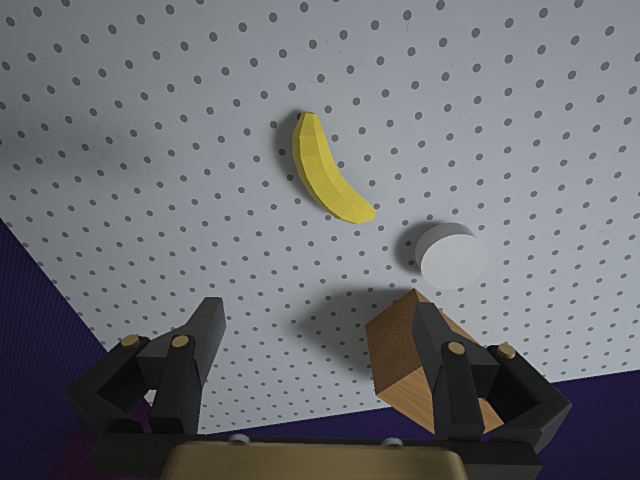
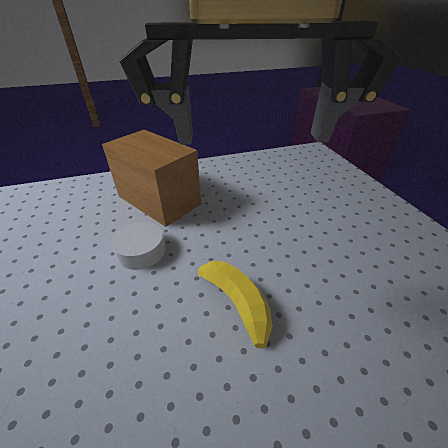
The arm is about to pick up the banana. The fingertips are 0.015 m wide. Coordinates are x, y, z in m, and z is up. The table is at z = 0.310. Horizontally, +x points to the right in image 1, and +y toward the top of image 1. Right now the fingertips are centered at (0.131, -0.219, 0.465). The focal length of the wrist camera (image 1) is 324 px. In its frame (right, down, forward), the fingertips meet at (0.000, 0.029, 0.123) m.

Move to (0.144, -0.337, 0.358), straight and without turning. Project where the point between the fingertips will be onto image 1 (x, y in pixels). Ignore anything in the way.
(335, 336)

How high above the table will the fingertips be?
0.048 m

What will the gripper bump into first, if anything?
The block
